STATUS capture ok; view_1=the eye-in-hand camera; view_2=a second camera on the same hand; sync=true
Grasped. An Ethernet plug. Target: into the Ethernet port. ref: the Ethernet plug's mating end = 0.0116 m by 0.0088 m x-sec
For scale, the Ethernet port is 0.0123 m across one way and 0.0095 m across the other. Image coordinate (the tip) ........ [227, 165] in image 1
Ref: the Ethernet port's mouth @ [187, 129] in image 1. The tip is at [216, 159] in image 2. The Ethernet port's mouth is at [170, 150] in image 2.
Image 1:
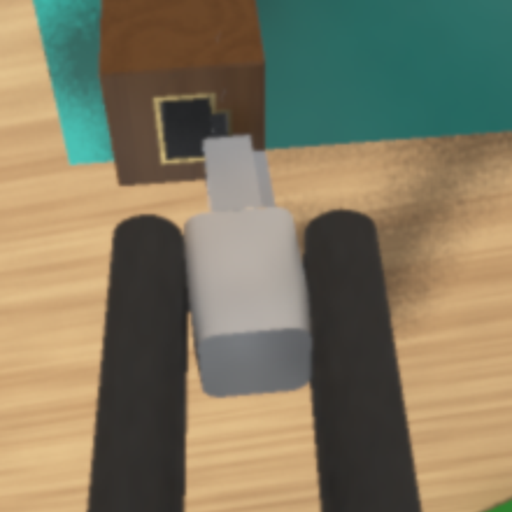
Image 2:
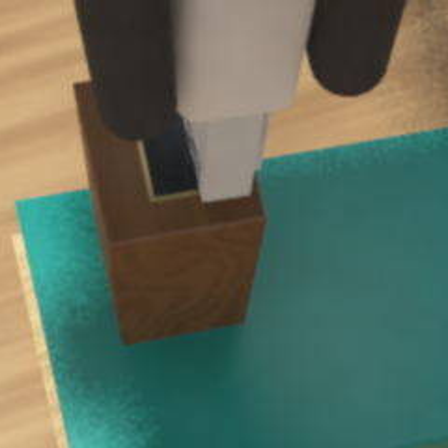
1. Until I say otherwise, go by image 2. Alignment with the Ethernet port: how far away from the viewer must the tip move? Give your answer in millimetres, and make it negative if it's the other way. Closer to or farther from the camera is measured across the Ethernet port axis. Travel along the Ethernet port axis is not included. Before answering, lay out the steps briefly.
Image 2: tip at [216, 159], Ethernet port at [170, 150]
Image 1: tip at [227, 165], Ethernet port at [187, 129]
Let g be the gap along the axis, d the offset away from image 2's camera, and s the offset to the right in image 2
s ≈ 6.5 mm
In image 2 it looks -0.8 mm out along the axis: 0.57 g + 0.82 d - 0.04 s = -0.8
In image 1 it looks 5.6 mm out along the axis: 0.71 g - 0.68 d + 0.17 s = 5.6
Solving: g = 3.4 mm, d = -3.0 mm
=> 3.0
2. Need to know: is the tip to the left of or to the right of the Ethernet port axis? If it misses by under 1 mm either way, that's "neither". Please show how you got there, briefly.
Tip at [216, 159], Ethernet port at [170, 150]
Gap along the axis ≈ 3.4 mm
Pushed straight in, it lands at [215, 176]
Its miss has a component of 46.3 px to the right
Scale that way ≈ 7.14 px/mm
Offset = 46.3 / 7.14 = 6.5 mm
=> right
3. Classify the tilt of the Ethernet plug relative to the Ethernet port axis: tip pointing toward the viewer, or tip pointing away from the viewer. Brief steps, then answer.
If it were straight, the Ethernet plug would be seen about 35° from end-on
It's seen about 38° from end-on
Its back end leans 38 - 35 = 3° away from the viewer, so its tip points toward the viewer
=> toward
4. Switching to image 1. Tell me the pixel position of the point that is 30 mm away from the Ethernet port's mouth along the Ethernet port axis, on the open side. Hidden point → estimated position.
[198, 303]
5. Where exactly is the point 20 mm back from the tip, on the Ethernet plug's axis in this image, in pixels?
[242, 272]
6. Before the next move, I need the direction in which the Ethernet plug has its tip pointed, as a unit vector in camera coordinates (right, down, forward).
[-0.06, -0.65, 0.75]
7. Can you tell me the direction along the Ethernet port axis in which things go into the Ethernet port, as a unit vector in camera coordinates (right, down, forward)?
[-0.04, -0.70, 0.71]
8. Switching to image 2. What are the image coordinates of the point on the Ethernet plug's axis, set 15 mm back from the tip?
[226, 63]
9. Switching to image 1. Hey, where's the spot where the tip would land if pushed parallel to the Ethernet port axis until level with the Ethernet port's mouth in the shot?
[226, 148]
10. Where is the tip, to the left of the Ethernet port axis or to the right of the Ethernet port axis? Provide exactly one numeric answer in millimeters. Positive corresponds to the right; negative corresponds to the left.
5.4
